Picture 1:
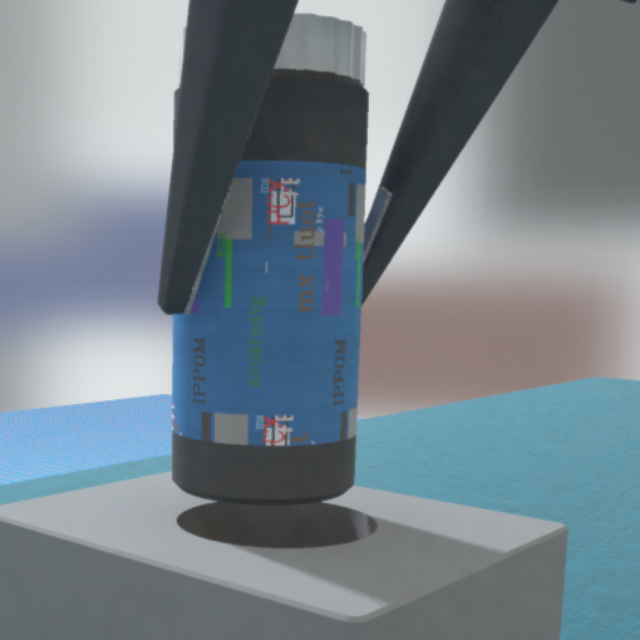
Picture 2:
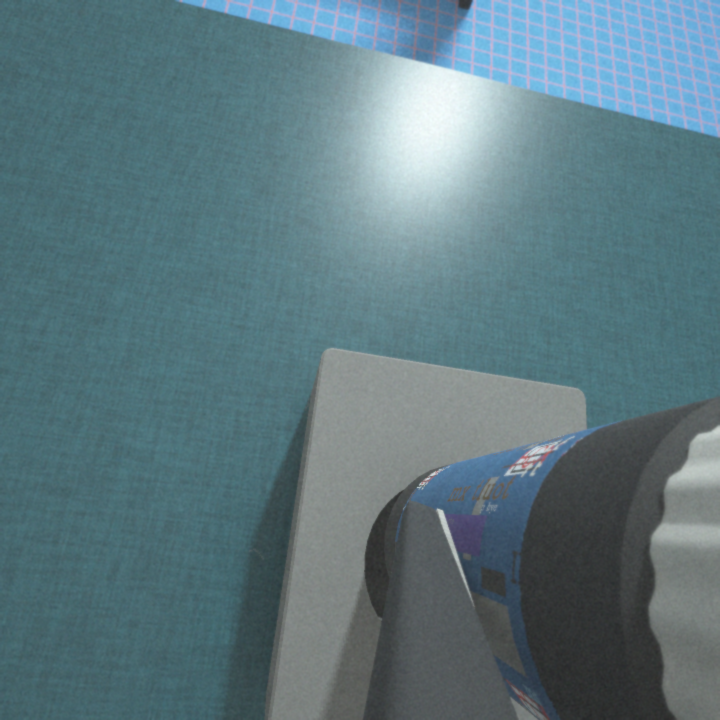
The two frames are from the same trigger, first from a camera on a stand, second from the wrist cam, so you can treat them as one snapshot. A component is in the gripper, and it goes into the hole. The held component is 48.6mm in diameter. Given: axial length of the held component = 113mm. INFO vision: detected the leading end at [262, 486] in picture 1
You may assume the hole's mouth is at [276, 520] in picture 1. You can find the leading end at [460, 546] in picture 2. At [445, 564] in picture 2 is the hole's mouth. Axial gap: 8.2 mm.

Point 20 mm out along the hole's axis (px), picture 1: [278, 446]
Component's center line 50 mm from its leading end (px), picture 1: [266, 296]
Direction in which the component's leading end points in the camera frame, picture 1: [-0.01, 0.98, 0.17]
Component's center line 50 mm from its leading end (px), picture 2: [554, 566]
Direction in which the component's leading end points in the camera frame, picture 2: [-0.17, 0.29, 0.94]
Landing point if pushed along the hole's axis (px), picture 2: [450, 544]
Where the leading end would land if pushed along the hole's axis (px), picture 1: [262, 516]

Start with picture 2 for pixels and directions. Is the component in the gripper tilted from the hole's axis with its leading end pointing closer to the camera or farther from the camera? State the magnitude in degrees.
0°

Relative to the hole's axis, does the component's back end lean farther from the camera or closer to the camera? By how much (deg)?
0°

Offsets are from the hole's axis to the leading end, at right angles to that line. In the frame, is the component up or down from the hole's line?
It's up from the line in the frame.

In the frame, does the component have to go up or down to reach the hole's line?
It has to go down in the frame.

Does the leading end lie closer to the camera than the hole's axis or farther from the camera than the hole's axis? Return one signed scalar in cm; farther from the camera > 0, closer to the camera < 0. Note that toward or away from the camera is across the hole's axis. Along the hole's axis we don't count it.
0.05
